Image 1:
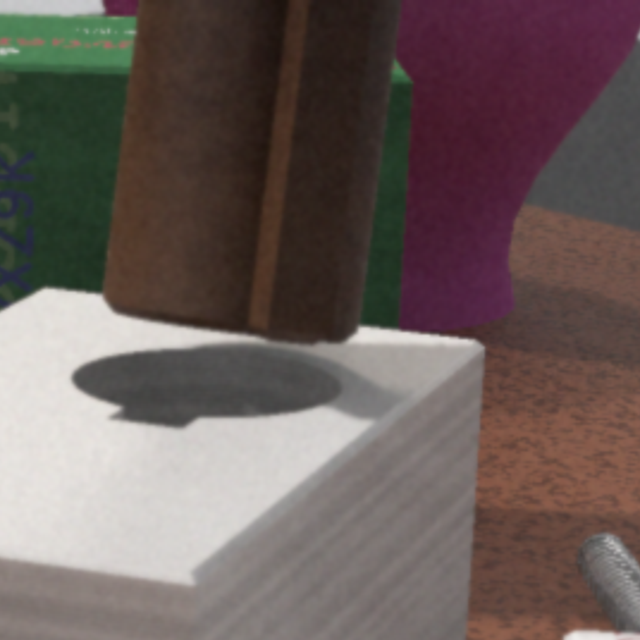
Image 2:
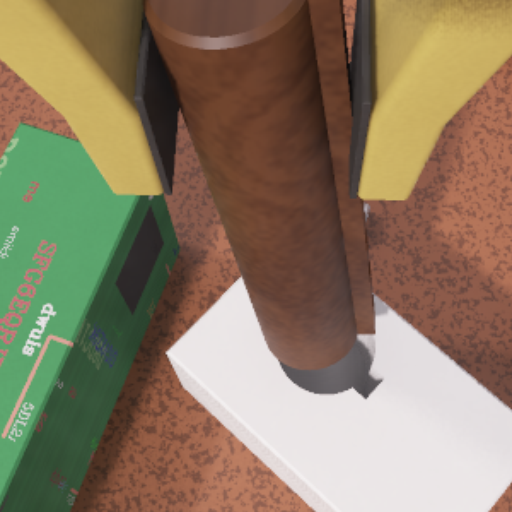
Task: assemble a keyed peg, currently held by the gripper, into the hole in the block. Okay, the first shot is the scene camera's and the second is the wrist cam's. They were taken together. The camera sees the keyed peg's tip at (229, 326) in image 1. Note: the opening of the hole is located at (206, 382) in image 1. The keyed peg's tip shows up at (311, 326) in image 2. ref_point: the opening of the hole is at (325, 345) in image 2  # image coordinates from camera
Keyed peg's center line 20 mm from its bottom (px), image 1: (262, 65)
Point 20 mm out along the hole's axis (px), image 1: (216, 120)
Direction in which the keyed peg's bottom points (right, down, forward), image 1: [-0.13, 0.98, 0.13]
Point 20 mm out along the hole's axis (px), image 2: (330, 316)
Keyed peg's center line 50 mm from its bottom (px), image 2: (277, 189)
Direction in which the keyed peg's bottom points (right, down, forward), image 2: [0.11, 0.51, 0.85]
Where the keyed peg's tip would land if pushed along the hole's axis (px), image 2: (311, 331)
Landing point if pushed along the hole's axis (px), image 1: (227, 369)

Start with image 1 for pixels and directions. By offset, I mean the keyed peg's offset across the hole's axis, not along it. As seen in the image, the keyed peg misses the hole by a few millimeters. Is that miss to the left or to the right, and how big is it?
To the right, 1.5 mm

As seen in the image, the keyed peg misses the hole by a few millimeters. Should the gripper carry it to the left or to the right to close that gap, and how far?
To the left, 1.5 mm

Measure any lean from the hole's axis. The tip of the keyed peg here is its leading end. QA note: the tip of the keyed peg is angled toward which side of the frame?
Left

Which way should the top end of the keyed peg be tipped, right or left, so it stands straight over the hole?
It should be tipped left.

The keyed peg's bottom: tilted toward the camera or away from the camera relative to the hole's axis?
Toward

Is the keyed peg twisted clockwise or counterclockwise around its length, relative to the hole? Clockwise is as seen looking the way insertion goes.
Counterclockwise

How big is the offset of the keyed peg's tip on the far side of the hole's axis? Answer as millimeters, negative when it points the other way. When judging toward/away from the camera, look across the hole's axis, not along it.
+3.9

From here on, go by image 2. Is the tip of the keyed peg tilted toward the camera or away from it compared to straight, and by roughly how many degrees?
Toward the camera, 7.8°
